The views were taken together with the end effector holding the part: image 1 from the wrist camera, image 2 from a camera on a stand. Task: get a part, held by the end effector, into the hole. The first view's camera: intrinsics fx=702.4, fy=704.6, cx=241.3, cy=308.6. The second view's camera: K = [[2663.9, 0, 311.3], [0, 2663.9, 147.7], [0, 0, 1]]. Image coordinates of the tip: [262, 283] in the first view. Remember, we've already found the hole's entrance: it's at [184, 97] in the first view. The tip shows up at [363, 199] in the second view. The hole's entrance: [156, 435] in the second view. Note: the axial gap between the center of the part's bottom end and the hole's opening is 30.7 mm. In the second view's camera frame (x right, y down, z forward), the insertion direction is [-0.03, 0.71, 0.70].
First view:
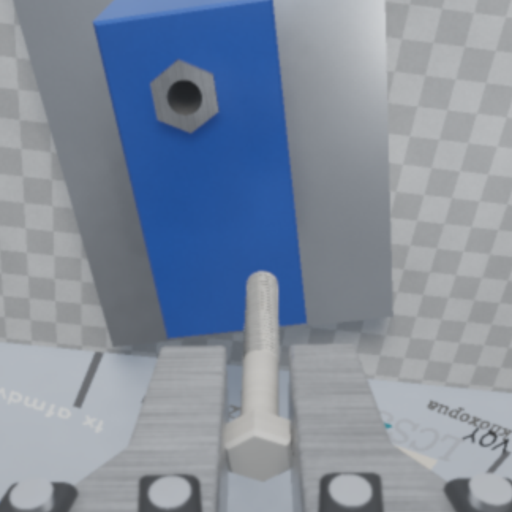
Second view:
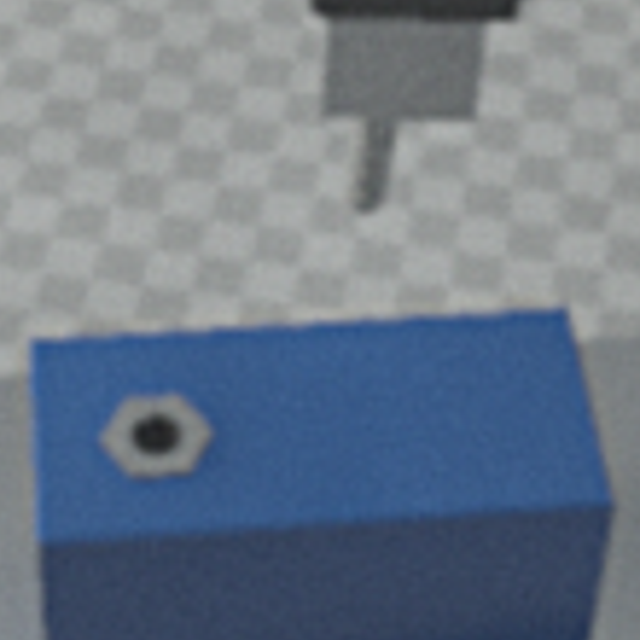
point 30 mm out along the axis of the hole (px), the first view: [170, 148]
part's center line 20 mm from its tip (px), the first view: [260, 351]
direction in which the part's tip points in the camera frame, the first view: [0.03, -0.59, 0.81]
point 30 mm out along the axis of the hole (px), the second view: [154, 284]
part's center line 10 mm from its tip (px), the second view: [371, 146]
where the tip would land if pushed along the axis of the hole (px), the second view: [353, 353]
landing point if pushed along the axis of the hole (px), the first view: [260, 214]

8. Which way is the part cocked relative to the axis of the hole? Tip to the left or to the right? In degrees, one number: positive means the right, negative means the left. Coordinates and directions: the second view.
-4

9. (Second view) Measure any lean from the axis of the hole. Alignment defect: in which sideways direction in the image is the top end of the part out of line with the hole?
Right

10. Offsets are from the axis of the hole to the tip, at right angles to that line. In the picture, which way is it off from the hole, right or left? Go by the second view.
right

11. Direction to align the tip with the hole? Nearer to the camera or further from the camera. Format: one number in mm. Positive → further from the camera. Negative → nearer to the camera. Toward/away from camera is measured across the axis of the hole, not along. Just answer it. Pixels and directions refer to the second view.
-15

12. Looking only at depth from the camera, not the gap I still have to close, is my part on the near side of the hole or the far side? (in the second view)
It's on the far side.

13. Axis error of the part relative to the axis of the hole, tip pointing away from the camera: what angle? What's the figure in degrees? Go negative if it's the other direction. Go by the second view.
+1

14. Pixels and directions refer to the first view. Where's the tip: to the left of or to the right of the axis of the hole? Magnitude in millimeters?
18 mm right

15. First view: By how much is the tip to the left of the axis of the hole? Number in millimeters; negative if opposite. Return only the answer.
-18
